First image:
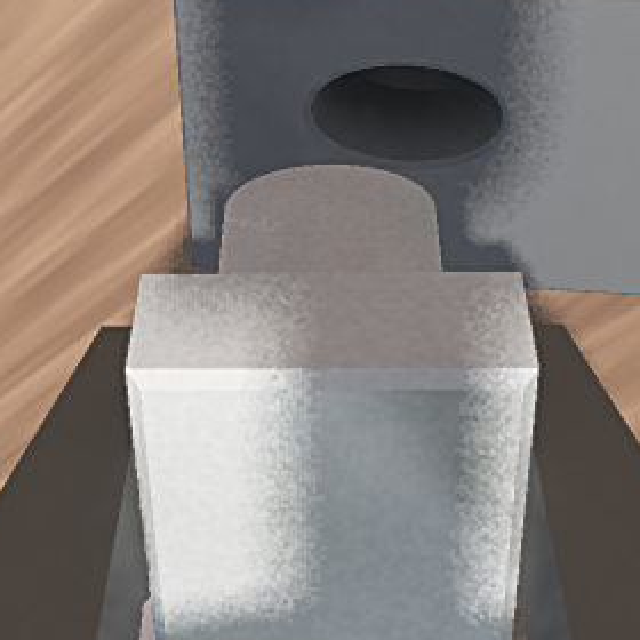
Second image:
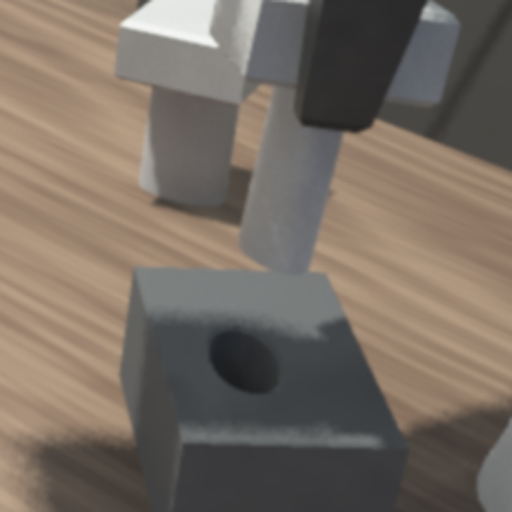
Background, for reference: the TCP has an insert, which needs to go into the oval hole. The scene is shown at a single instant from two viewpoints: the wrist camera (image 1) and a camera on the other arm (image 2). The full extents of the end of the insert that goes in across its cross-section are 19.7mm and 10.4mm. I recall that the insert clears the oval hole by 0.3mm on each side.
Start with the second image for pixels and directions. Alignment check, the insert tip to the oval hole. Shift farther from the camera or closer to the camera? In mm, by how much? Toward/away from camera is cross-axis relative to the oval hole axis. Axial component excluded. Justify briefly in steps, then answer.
The second image: leading end at [273, 252], oval hole at [244, 358]
The first image: leading end at [329, 211], oval hole at [405, 116]
Let g be the gap along the axis, d the offset away from the second image's camera, and s the offset to the right in the second image
s ≈ 1.5 mm
In the second image it looks 16.4 mm out along the axis: 0.87 g + 0.5 d = 16.4
In the first image it looks -4.7 mm across the axis (right is positive): 1.0 d - 0.06 s = -4.7
Solving: g = 21.5 mm, d = -4.6 mm
Answer: farther, 4.6 mm
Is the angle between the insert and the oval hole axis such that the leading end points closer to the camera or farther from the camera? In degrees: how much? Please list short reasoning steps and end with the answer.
Leading end at [273, 252]
10 mm back along its center line: [288, 189]
If it were straight, that would be at [284, 192]
The difference has a component of 4.7 px farther from the camera
At about 2.8 px/mm, that's 4.7 / 2.8 = 1.7 mm
Its rear end leans asin(1.7 / 10) = 10° that way, so its leading end points closer to the camera
Answer: closer, 10 degrees
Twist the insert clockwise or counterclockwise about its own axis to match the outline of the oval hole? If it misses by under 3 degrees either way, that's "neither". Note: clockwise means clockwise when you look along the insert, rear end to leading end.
neither
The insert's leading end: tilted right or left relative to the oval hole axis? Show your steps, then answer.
Leading end at [273, 252]
10 mm back along its center line: [288, 189]
If it were straight, that would be at [284, 192]
The difference has a component of 3.8 px right
At about 6.88 px/mm, that's 3.8 / 6.88 = 0.6 mm
Its rear end leans asin(0.6 / 10) = 3° that way, so its leading end points left
Answer: left
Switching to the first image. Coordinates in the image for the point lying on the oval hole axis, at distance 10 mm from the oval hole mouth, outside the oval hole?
[394, 158]
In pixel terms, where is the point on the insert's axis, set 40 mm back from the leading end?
[331, 521]
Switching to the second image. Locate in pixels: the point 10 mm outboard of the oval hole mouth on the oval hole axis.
[254, 303]
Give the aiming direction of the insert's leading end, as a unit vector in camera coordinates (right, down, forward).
[-0.14, 0.91, 0.40]
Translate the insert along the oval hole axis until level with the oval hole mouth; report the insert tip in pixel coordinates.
[251, 374]
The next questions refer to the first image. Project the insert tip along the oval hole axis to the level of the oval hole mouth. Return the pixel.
[359, 116]
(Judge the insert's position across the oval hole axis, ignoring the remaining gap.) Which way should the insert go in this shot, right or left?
It should go right.
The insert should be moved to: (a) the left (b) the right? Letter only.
b
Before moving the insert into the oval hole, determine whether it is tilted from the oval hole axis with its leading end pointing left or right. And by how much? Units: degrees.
left, 10 degrees
